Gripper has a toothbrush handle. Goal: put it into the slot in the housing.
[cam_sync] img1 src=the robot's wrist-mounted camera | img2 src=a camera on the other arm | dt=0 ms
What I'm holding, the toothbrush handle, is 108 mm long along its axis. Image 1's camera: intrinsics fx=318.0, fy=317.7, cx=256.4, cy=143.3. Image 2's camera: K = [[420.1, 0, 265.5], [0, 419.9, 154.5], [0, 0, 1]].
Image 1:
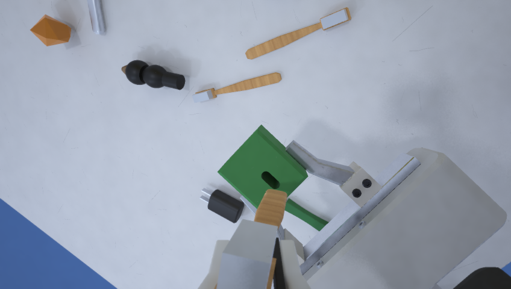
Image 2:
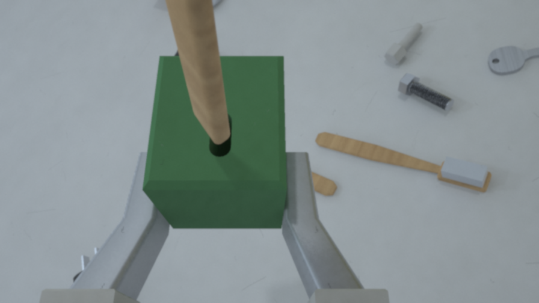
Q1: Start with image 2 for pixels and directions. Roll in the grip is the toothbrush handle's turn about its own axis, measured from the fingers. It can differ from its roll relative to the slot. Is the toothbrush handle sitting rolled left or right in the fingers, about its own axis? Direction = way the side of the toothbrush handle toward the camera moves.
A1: left
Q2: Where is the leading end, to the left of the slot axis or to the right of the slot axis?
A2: left
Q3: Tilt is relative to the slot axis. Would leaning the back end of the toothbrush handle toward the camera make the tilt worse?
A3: No
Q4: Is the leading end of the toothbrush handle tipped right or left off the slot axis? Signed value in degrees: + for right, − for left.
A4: -1.4
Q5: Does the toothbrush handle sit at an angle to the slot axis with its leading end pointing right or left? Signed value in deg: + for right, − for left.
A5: -1.4
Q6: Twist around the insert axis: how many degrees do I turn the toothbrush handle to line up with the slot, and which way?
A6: 33.7°, clockwise
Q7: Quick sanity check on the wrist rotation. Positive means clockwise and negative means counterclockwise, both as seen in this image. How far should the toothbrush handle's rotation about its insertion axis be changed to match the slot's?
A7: 33.7°
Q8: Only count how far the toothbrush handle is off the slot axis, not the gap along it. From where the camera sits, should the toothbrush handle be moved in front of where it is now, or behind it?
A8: behind
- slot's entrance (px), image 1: [270, 180]
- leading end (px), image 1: [277, 192]
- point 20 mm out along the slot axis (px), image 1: [269, 190]
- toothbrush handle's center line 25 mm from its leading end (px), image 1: [272, 204]
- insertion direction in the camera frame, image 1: [0.07, -0.13, 0.99]
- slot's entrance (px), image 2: [220, 133]
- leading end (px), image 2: [213, 132]
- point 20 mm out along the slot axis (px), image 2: [210, 87]
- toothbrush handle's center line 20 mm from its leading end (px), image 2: [201, 68]
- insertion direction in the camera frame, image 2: [0.00, 0.41, 0.91]
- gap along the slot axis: 10.7 mm
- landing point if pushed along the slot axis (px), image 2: [218, 153]
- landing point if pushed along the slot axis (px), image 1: [277, 186]
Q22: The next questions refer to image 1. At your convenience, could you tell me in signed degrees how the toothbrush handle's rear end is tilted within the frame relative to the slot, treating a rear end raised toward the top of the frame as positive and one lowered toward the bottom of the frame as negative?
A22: +3.7°
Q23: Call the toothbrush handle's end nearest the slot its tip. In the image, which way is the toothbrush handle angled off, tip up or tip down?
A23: Tip down
